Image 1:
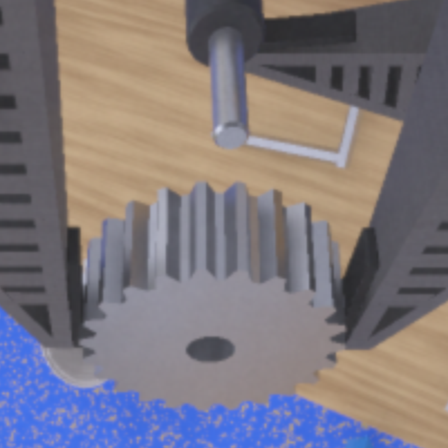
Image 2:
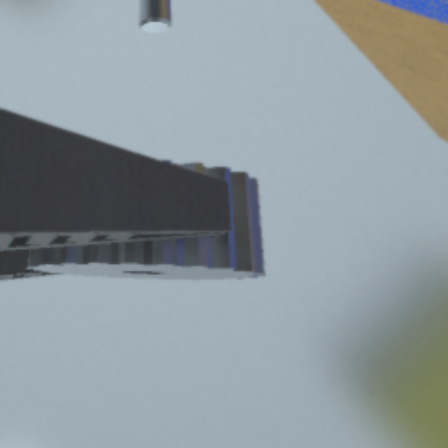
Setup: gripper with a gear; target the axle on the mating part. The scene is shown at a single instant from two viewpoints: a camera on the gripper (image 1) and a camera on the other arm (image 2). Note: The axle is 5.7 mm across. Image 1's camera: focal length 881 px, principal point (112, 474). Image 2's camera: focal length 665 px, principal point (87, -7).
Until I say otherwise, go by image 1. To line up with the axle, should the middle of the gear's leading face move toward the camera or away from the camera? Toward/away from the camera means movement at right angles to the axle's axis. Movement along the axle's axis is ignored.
away
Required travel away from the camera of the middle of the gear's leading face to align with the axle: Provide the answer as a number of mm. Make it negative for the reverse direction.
2
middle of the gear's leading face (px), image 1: (210, 269)
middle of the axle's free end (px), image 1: (231, 138)
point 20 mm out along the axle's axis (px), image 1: (237, 242)
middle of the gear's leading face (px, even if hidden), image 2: (143, 183)
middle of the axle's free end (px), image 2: (155, 27)
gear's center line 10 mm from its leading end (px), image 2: (143, 249)
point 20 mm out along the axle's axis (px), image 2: (158, 141)
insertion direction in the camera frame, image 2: [0.03, -0.88, 0.47]
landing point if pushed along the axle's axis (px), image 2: (141, 36)
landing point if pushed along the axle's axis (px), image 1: (204, 131)
